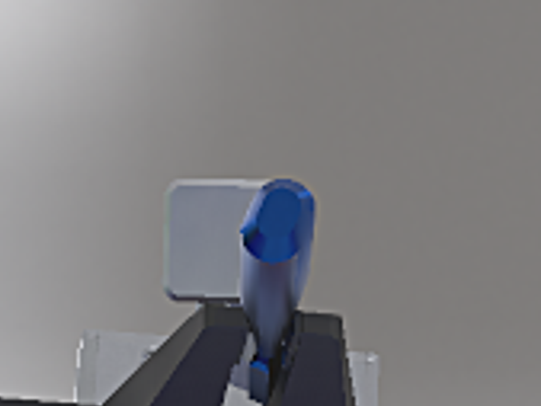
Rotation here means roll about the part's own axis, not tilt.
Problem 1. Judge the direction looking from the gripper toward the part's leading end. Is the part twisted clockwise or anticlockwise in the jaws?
anticlockwise
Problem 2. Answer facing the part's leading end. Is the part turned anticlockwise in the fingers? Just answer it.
no
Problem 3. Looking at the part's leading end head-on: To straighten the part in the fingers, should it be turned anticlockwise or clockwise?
anticlockwise
